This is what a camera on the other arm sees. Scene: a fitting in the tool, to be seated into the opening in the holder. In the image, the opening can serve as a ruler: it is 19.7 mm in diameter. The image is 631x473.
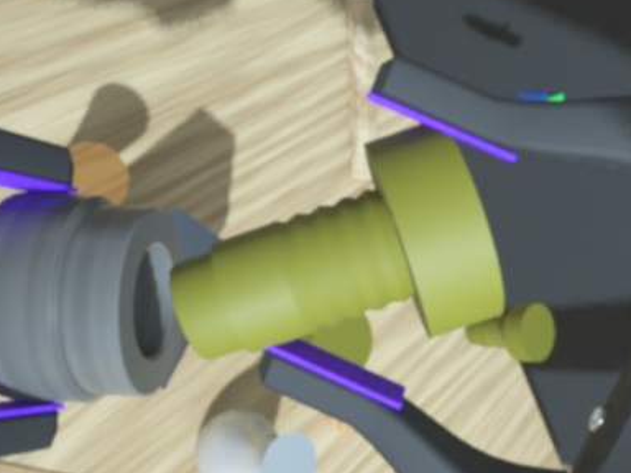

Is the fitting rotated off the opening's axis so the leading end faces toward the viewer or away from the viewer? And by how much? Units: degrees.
0.5° toward

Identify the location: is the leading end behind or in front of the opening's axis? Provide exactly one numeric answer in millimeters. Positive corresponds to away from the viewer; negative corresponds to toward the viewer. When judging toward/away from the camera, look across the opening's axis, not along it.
-5.6

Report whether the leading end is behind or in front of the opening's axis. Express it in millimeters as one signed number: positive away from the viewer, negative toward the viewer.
-5.6

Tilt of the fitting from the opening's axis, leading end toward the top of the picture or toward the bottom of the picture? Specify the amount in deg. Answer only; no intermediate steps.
21.8° down

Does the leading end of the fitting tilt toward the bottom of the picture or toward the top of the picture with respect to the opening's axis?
Down
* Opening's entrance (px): (156, 301)
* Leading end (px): (190, 312)
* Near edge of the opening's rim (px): (134, 300)
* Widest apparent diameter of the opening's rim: 112 px
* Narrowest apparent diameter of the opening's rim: 39 px
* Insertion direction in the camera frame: [-1.00, -0.05, 0.02]
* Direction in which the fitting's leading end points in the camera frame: [-0.95, 0.33, 0.00]
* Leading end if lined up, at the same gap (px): (200, 304)
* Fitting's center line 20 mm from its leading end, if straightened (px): (309, 318)
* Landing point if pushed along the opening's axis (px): (143, 310)
